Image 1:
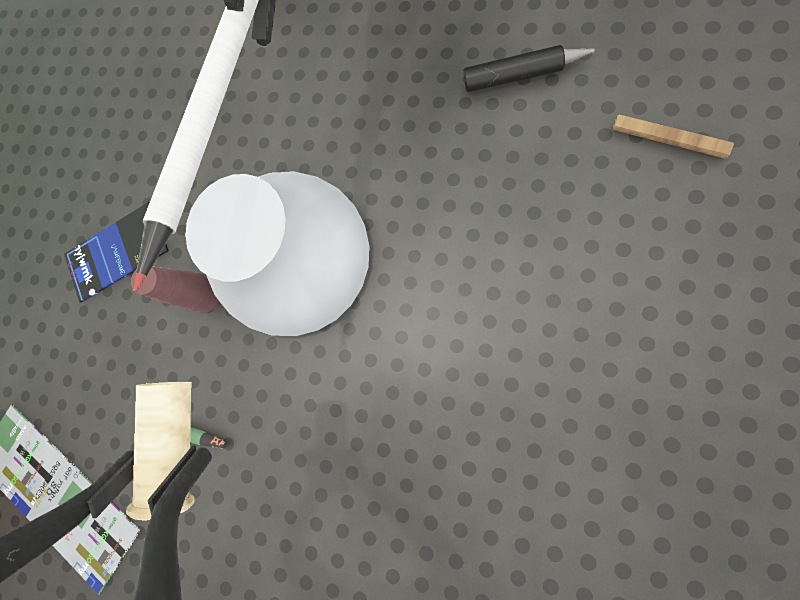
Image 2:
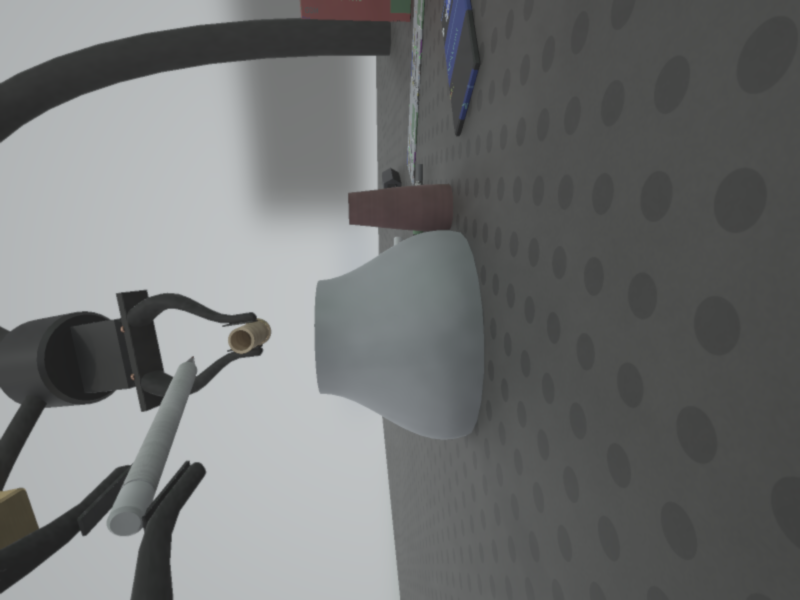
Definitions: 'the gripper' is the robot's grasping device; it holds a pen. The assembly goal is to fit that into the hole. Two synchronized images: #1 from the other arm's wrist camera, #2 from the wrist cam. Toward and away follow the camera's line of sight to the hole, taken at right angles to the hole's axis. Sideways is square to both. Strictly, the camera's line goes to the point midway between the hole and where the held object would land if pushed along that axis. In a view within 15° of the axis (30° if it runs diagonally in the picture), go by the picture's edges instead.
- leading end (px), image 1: (135, 291)
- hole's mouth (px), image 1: (164, 383)
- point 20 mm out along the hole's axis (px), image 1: (166, 321)
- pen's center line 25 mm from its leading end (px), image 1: (163, 214)
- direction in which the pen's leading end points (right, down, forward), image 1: [-0.17, 0.94, -0.31]
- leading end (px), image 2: (193, 356)
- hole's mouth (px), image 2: (241, 340)
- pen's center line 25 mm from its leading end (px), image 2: (186, 373)
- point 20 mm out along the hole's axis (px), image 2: (230, 346)
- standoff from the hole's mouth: 27.4 mm
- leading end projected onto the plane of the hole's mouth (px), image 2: (211, 347)
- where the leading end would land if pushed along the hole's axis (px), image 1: (132, 388)
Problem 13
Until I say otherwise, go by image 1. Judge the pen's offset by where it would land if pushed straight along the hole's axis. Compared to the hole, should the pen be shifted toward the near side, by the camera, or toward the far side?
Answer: Toward the far side, 15.6 mm.
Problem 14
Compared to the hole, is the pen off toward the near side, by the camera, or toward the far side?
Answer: Toward the near side, 15.6 mm.
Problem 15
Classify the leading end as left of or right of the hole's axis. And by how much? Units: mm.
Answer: 8.4 mm left
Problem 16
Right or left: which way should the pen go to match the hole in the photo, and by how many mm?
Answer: Right, 8.4 mm
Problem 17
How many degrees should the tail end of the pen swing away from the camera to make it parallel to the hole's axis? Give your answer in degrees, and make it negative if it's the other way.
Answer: -5
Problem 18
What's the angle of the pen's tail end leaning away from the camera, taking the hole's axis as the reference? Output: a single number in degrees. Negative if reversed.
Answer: +5
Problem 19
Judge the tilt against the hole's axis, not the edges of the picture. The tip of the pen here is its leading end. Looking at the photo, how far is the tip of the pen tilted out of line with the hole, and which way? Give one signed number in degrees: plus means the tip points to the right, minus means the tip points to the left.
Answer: -16°
